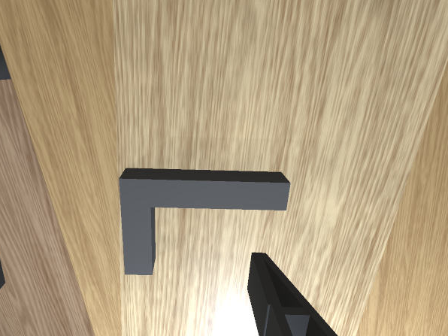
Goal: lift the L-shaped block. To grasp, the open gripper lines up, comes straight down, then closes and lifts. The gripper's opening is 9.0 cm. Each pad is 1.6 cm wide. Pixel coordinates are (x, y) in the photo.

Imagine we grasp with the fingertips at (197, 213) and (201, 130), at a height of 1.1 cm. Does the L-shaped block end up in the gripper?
Yes.
